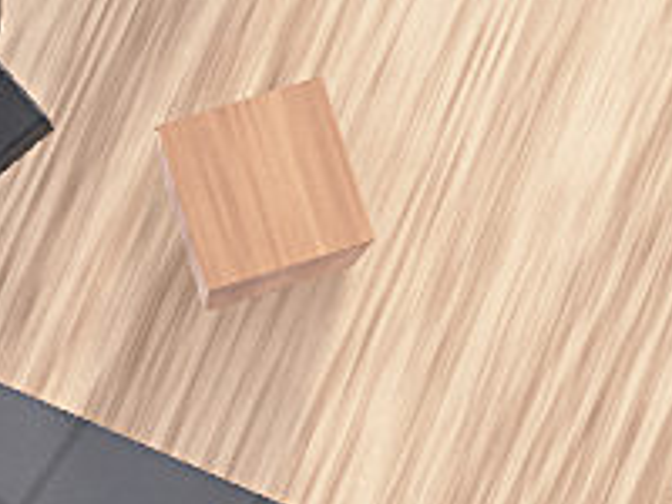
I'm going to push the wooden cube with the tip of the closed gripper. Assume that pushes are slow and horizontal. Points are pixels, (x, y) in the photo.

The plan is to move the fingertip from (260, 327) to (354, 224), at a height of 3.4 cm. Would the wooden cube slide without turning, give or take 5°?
No
